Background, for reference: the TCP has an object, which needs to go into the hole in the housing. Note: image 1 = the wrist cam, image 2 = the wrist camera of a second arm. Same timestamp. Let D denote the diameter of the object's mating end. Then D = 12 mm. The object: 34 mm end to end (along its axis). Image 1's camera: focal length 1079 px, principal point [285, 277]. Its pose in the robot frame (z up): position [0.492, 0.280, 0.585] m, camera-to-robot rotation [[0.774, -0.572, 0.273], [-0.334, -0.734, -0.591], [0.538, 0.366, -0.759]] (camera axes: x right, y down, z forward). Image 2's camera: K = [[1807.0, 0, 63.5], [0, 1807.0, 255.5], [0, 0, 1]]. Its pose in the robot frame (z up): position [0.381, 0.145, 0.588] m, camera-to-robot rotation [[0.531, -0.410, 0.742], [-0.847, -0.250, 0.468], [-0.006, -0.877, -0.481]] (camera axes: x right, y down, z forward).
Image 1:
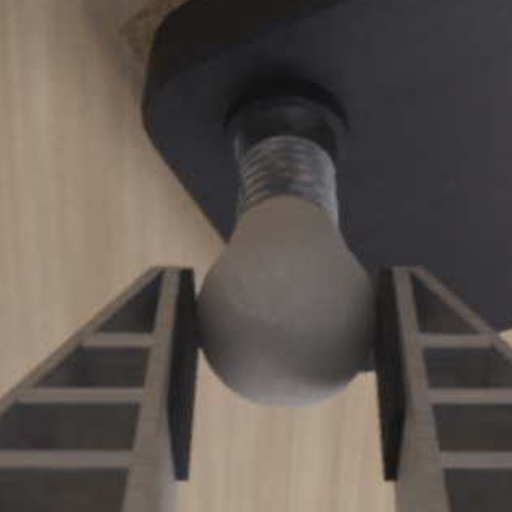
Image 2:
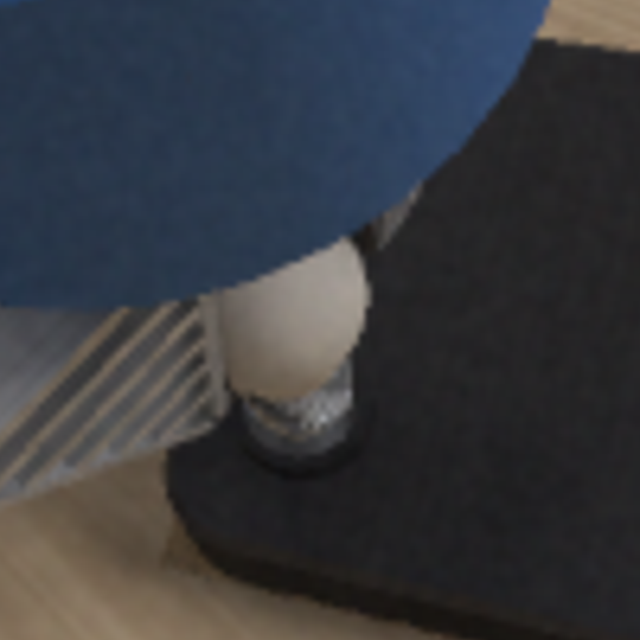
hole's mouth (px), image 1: [286, 149]
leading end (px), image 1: [286, 171]
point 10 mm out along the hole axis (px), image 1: [285, 201]
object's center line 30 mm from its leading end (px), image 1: [286, 355]
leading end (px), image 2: [299, 389]
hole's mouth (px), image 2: [300, 400]
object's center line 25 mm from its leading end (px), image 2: [265, 294]
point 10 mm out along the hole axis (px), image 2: [288, 366]
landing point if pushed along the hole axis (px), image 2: [304, 402]
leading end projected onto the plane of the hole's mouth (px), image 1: [287, 151]
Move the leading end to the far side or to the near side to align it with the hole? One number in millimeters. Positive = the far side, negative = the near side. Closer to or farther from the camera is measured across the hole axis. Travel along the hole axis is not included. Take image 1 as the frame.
-0.4
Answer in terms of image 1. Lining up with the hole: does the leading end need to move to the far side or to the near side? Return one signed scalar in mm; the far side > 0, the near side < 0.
-0.4
